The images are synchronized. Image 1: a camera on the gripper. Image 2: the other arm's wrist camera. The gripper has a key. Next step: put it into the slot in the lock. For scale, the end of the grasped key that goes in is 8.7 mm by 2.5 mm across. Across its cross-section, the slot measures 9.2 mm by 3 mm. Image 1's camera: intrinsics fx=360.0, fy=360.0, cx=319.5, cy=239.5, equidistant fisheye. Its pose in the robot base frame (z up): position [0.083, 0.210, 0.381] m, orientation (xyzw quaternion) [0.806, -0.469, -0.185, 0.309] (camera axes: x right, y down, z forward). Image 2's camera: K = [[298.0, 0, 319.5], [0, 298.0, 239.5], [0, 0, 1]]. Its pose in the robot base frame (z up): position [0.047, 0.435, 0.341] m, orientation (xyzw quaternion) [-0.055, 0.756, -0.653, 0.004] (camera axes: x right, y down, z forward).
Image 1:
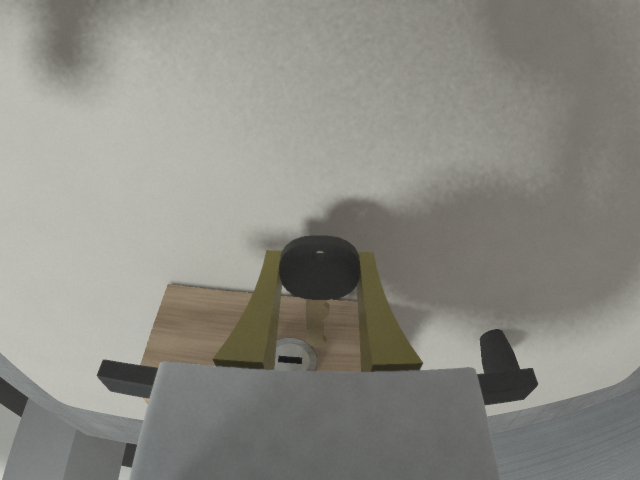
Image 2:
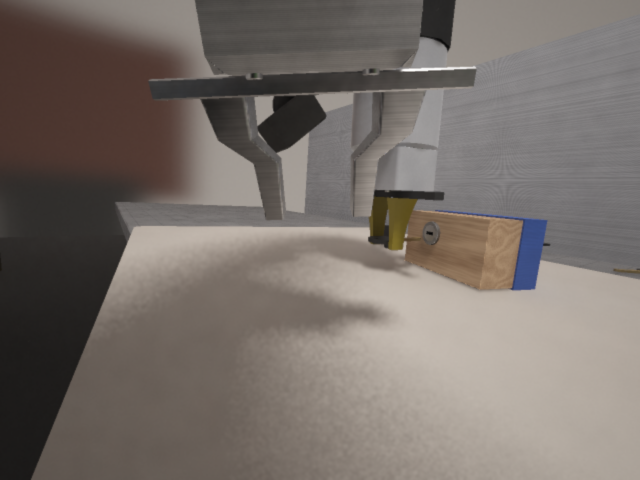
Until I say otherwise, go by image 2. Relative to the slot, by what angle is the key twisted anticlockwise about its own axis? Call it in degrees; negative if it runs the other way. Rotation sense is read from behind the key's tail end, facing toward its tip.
0
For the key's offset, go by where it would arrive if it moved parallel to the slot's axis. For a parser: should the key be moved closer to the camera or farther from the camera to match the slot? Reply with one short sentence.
It should be moved closer to the camera.
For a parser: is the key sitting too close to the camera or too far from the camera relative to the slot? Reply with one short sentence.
It is too far from the camera.
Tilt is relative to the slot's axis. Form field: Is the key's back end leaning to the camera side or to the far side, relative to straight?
The back end leans 5° to the camera side.
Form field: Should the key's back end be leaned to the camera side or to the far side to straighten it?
The back end should be leaned 5° to the far side.
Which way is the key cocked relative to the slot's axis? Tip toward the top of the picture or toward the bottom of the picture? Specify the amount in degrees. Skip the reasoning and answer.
up, 3 deg
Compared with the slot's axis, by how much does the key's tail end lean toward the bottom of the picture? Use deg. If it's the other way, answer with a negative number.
3
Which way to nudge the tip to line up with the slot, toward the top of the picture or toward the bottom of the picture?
up
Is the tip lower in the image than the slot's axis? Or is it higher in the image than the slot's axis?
lower
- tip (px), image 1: (318,344)
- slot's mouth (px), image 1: (290,359)
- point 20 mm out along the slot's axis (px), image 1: (292,332)
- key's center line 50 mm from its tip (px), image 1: (320,249)
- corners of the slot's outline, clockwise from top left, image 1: (278,355), (302,357), (302,364), (277,362)
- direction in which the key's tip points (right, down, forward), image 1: [-0.01, 0.76, 0.65]
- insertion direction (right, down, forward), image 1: [-0.11, 0.74, 0.67]
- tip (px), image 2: (419,238)
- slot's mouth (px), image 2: (429,233)
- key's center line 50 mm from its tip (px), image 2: (374,240)
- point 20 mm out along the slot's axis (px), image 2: (410,232)
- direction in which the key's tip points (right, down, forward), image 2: [0.92, -0.03, 0.40]
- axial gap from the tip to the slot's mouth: 1.9 mm
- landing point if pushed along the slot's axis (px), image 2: (421,238)
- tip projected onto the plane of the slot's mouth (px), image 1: (317,347)
